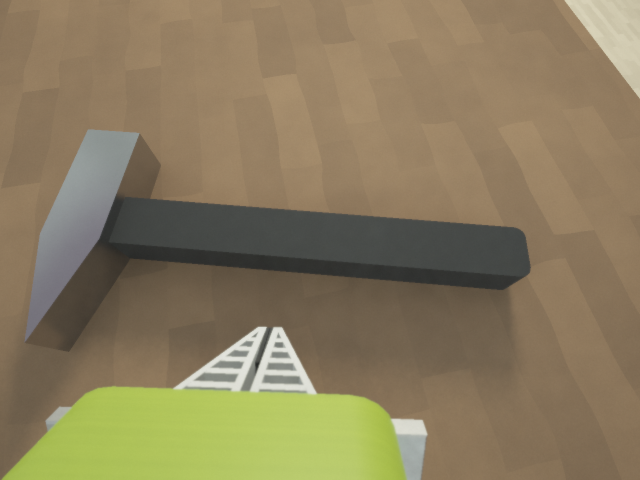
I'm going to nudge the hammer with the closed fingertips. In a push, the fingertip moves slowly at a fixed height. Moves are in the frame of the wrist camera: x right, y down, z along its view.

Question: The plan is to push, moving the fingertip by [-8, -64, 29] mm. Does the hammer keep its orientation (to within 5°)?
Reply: No

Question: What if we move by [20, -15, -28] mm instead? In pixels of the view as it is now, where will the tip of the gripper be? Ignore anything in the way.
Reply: [317, 321]

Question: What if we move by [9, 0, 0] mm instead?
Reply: [292, 341]

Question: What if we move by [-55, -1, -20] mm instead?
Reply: [110, 353]

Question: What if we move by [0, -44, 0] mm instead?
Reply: [270, 235]
